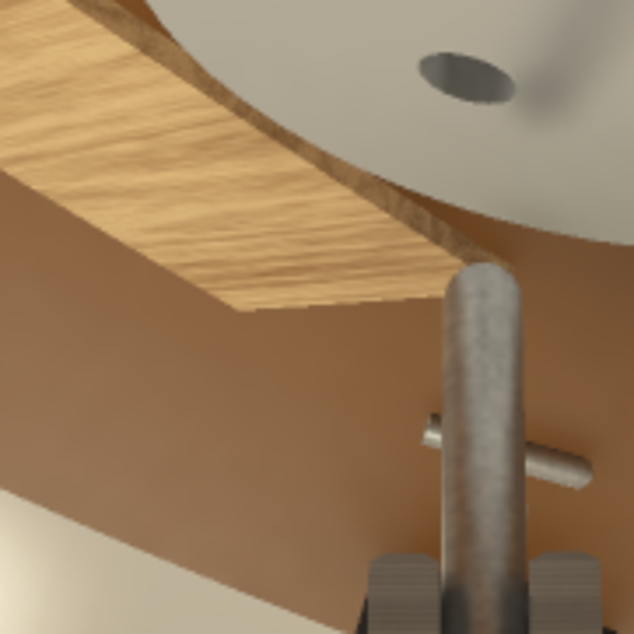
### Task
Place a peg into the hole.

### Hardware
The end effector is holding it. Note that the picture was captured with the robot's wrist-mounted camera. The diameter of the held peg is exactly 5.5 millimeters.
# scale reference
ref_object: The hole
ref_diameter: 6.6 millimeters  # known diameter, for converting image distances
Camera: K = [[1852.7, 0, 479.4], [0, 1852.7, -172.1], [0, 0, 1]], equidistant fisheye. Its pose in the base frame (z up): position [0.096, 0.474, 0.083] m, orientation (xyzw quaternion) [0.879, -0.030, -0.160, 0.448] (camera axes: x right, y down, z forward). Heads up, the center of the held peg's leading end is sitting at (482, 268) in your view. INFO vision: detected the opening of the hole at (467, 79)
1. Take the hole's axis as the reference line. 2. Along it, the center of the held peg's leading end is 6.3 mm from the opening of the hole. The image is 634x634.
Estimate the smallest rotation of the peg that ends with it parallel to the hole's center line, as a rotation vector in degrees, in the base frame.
[6, -16, 0]
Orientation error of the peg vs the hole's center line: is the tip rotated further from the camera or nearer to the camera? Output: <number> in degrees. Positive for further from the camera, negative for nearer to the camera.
11
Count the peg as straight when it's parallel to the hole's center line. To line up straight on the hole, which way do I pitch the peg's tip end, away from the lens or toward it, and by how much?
Toward the lens, 11°
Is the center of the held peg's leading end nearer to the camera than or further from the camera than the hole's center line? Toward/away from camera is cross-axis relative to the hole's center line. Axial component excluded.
Further
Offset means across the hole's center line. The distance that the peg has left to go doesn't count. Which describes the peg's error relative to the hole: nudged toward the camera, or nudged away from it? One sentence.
It's nudged away from the camera.
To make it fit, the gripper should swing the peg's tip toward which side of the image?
Right
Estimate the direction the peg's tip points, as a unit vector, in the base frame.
[-0.28, -0.10, -0.95]
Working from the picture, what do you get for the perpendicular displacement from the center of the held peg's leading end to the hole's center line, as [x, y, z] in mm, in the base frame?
[0.7, 16.6, 0.0]
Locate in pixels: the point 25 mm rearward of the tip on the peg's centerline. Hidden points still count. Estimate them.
(484, 601)
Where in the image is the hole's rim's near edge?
(472, 57)
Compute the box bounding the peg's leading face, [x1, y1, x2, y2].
[464, 259, 500, 276]
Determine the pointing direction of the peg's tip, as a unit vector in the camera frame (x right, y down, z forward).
[0.00, -0.73, 0.69]
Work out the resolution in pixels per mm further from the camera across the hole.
6.7
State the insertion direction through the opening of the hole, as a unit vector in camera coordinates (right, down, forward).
[0.26, -0.80, 0.55]
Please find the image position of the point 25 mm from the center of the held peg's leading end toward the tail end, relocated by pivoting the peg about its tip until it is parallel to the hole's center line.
(385, 604)
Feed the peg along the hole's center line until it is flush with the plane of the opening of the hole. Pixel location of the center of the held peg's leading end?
(504, 189)
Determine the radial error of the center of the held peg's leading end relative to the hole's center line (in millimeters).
16.6 mm
